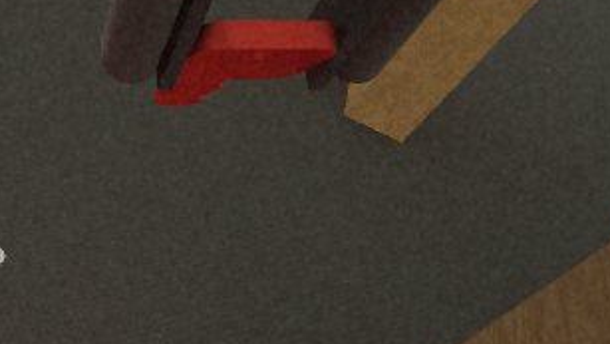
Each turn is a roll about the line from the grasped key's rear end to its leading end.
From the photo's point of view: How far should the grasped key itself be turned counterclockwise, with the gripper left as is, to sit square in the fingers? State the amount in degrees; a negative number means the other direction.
0
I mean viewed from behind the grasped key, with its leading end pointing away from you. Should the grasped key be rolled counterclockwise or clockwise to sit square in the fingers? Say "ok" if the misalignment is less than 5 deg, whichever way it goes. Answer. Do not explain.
ok
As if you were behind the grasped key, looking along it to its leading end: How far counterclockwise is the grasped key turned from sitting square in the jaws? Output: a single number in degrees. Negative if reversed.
0
